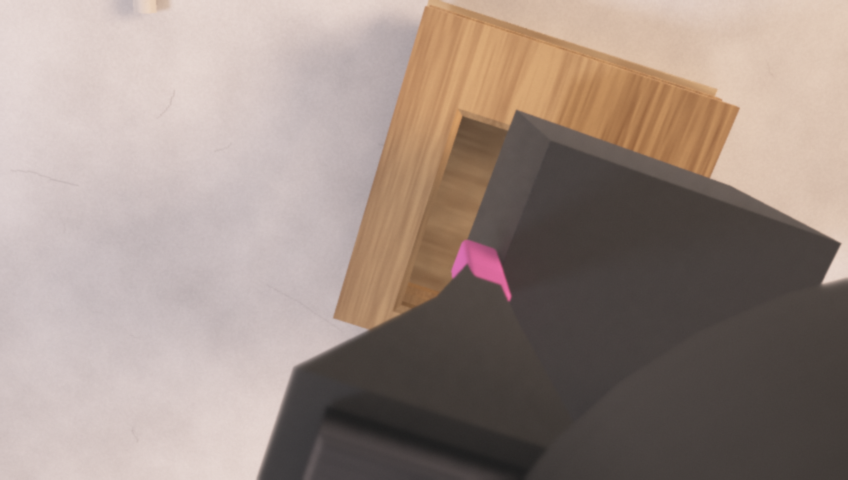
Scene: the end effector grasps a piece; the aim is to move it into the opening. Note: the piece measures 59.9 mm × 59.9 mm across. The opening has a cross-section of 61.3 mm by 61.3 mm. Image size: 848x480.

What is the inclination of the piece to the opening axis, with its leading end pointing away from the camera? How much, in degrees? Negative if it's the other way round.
1

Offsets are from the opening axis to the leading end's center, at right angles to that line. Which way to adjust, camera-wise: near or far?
Far.

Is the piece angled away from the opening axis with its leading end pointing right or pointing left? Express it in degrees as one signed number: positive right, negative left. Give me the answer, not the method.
-5

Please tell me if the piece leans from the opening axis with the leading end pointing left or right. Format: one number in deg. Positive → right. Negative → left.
-5

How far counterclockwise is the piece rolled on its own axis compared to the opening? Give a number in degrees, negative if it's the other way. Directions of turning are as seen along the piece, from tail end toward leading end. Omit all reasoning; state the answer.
-2

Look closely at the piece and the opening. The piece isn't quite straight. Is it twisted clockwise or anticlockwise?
clockwise

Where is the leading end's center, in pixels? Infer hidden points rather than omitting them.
(580, 253)

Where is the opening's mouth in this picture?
(528, 247)

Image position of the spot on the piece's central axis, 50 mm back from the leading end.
(625, 317)

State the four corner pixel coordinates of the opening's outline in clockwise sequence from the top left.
(461, 116), (666, 182), (590, 367), (400, 307)

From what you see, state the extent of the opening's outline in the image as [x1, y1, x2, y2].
[400, 116, 666, 367]

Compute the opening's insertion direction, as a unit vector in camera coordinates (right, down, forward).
[0.08, -0.29, 0.95]

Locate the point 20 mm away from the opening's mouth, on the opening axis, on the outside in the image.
(532, 269)

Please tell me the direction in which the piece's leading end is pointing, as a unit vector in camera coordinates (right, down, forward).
[0.00, -0.25, 0.97]

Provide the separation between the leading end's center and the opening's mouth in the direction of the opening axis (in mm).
21.5 mm

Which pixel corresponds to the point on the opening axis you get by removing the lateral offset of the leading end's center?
(532, 271)

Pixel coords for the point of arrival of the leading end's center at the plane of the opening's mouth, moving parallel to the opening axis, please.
(572, 230)
